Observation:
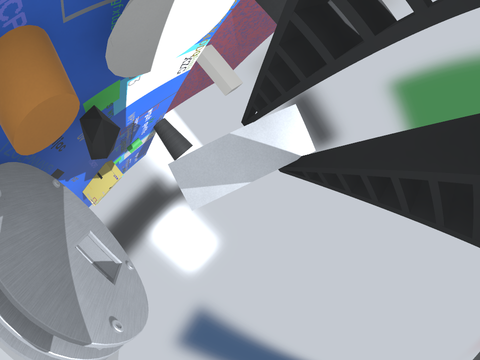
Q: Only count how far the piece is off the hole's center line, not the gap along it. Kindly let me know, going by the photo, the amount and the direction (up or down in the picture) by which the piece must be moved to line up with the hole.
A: Up, 4 mm

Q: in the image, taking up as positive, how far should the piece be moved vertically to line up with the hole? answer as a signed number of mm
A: +4 mm

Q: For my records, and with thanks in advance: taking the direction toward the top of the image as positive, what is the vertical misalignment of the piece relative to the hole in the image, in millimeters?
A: -4 mm

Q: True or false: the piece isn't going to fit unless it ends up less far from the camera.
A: True

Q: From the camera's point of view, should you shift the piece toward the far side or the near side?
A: The near side

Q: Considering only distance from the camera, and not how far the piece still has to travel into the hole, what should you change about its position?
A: Move it closer to the camera

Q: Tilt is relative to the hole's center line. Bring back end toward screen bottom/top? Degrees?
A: Toward screen top, 15°

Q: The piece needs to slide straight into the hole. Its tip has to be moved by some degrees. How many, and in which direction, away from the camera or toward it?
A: 17 degrees, toward the camera.

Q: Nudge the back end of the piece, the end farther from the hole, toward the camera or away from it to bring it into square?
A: Away from it

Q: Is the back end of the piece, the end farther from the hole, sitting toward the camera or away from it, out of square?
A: Toward the camera
